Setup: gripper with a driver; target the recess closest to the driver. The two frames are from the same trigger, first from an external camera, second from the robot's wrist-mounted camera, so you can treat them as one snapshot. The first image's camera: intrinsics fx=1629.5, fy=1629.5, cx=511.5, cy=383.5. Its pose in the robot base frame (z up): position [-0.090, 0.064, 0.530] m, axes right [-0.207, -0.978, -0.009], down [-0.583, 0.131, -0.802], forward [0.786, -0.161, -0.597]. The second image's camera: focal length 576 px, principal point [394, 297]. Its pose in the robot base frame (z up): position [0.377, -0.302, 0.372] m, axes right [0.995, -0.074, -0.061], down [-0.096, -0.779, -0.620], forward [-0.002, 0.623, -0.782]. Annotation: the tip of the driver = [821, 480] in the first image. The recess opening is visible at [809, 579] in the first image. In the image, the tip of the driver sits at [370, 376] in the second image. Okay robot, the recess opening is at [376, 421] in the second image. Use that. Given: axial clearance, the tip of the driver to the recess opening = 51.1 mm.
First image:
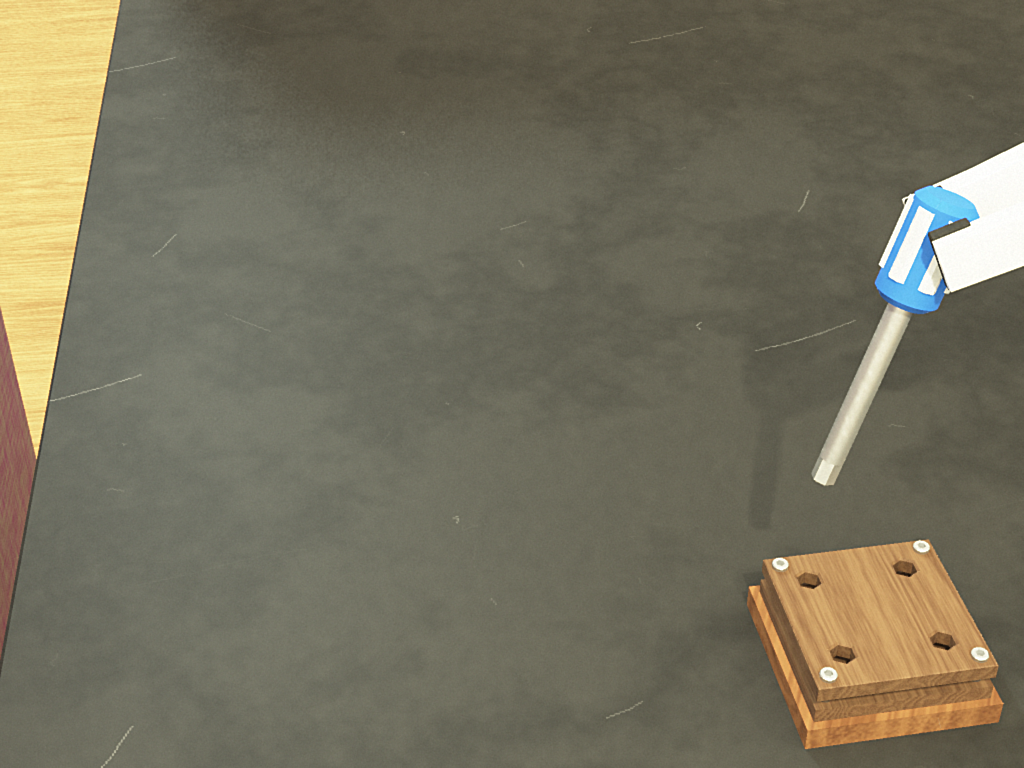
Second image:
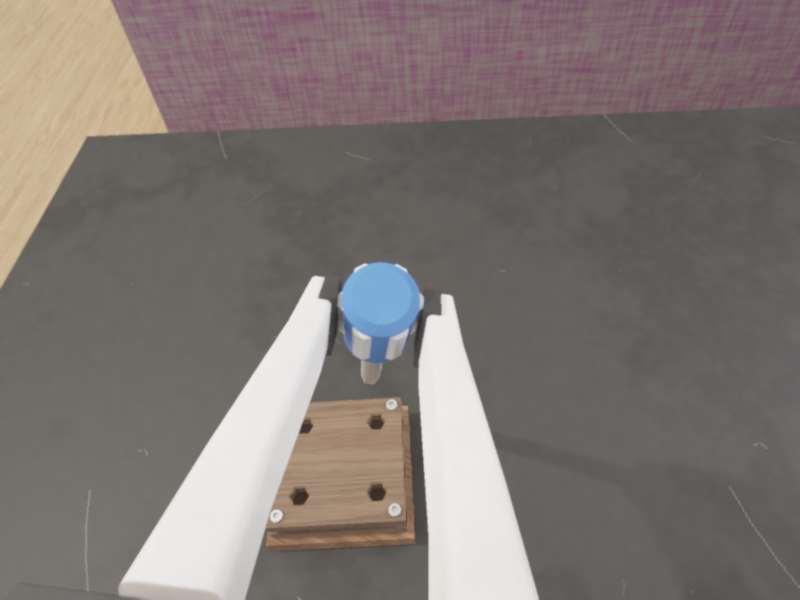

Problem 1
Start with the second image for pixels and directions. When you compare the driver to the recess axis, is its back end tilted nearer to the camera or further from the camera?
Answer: Nearer
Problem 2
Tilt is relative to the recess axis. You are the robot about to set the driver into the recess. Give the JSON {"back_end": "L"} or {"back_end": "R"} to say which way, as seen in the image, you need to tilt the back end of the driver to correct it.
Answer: {"back_end": "L"}
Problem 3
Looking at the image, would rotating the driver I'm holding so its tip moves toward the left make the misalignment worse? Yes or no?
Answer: Yes
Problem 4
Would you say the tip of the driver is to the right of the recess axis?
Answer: Yes
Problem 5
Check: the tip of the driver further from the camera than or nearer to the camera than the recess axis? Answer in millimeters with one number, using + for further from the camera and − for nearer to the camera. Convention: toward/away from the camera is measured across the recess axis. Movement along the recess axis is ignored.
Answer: -0.4
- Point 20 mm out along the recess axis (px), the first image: [814, 542]
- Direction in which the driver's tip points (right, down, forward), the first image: [-0.30, 0.85, 0.43]
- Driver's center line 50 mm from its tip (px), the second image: [373, 352]
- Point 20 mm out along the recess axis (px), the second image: [373, 405]
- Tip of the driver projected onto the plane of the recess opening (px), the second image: [378, 421]
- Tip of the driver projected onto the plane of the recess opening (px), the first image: [808, 576]
